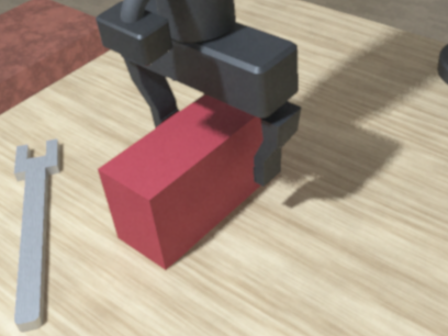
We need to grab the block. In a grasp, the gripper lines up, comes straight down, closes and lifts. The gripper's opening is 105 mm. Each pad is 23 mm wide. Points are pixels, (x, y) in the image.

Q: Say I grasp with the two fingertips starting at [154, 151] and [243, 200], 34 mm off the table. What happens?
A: It's held firmly, and lifts cleanly.
